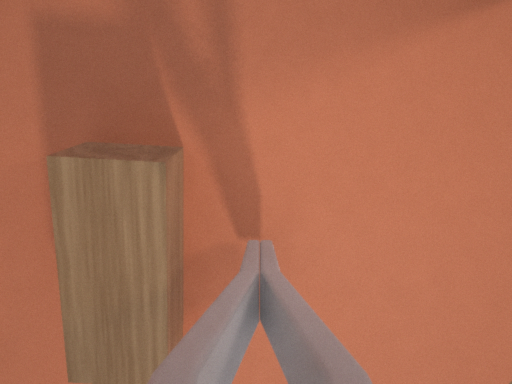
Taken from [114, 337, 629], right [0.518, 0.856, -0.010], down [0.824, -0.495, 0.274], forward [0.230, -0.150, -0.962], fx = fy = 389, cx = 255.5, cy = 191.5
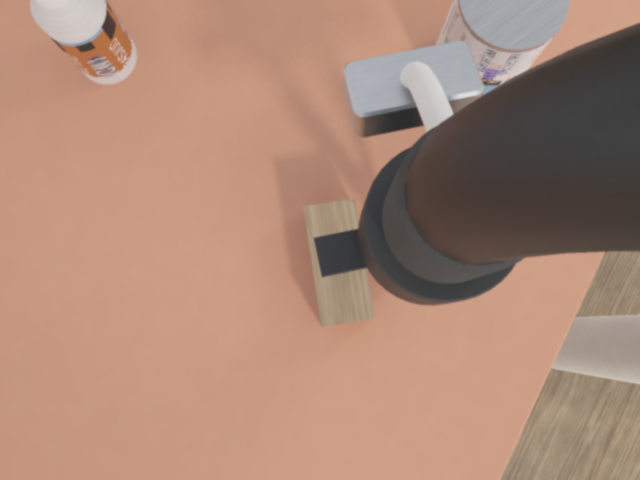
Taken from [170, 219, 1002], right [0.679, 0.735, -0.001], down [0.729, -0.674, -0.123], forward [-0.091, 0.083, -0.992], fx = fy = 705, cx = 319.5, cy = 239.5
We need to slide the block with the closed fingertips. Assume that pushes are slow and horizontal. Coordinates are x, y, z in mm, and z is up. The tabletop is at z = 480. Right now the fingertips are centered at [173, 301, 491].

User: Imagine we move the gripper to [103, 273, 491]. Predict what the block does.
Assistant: It slides, and turns counterclockwise by about 35° (seen from above).
